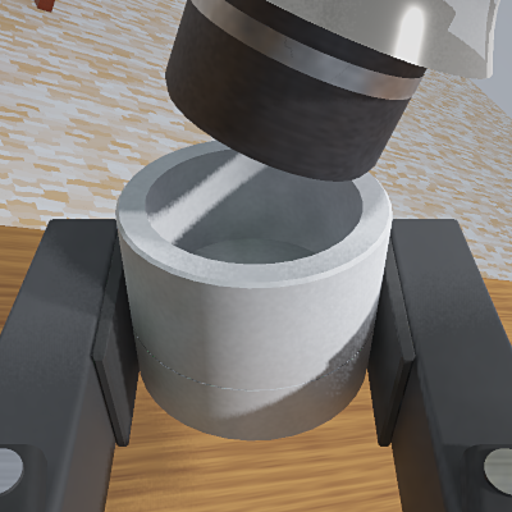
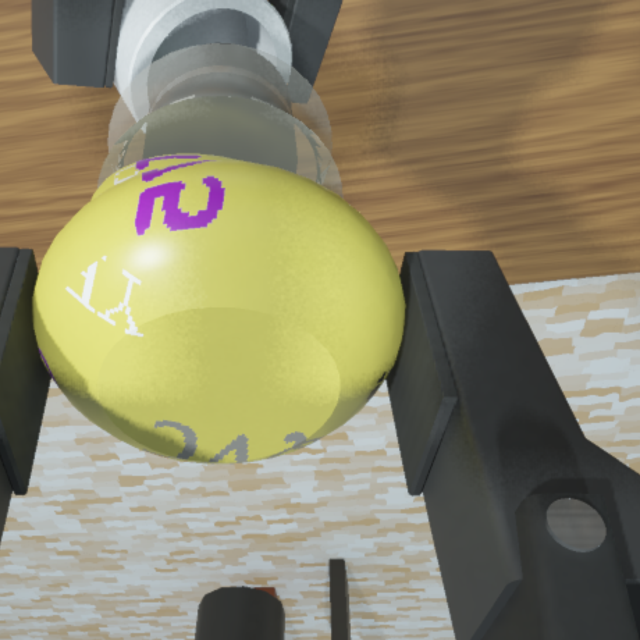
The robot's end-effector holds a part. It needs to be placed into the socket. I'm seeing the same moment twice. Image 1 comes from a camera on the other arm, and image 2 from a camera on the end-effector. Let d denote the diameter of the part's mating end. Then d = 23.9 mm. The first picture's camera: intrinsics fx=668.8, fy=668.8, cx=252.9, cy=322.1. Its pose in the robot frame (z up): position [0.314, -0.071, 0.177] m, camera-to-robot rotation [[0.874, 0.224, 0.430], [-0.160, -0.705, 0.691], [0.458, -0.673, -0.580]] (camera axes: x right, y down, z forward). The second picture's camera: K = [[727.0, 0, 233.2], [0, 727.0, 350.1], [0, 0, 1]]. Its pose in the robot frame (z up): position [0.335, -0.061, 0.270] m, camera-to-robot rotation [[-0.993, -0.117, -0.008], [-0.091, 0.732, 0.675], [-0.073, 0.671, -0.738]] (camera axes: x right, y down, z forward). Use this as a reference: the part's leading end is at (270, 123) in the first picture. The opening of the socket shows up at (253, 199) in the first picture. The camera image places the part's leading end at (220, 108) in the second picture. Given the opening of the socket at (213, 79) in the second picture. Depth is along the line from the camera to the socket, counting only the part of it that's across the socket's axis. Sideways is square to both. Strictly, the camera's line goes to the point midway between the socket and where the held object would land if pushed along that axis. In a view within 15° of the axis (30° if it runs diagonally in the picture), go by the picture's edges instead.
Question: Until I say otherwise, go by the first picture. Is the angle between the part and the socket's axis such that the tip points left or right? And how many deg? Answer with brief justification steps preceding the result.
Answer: Tip at (270, 123)
10 mm back along its center line: (308, 30)
If it were straight, that would be at (272, 25)
The difference has a component of 37.0 px right
At about 10.3 px/mm, that's 37.0 / 10.3 = 3.6 mm
Its back end leans asin(3.6 / 10) = 21° that way, so its tip points left
Answer: Left, 21 deg
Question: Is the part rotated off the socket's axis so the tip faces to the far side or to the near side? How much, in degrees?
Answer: Near side, 5 deg
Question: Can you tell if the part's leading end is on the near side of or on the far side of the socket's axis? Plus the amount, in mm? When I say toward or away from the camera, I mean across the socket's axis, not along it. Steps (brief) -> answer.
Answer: The first picture: tip at (270, 123), socket at (253, 199)
The second picture: tip at (220, 108), socket at (213, 79)
Let g be the gap along the axis, d the offset away from the first picture's camera, and s the offset to the right in the first picture
s ≈ 1.7 mm
In the first picture it looks 8.0 mm out along the axis: 0.85 g + 0.52 d - 0.01 s = 8.0
In the second picture it looks -2.1 mm across the axis (right is positive): -0.77 d - 0.64 s = -2.1
Solving: g = 8.6 mm, d = 1.3 mm
Answer: Far side, 1.3 mm
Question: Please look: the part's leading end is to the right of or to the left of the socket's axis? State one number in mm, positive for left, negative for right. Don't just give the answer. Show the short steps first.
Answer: Tip at (270, 123), socket at (253, 199)
Gap along the axis ≈ 8.6 mm
Pushed straight in, it lands at (268, 193)
Its miss has a component of 14.8 px right
Scale that way ≈ 8.76 px/mm
Offset = 14.8 / 8.76 = 1.7 mm
Answer: -1.7
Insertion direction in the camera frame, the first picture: [0.00, 0.75, 0.67]
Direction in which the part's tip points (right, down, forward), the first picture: [-0.36, 0.74, 0.56]
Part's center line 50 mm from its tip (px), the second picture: (219, 313)
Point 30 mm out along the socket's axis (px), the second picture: (284, 171)
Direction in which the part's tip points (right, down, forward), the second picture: [-0.01, -0.73, 0.68]
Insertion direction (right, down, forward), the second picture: [-0.38, -0.70, 0.61]
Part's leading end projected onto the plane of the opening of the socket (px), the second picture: (203, 85)
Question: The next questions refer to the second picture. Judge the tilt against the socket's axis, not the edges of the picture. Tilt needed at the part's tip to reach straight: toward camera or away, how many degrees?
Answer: Toward, 13°
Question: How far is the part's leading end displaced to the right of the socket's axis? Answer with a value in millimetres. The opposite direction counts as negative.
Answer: -2.1
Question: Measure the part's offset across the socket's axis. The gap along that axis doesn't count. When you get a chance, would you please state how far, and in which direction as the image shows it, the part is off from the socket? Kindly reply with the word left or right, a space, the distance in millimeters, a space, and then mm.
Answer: left 2.1 mm
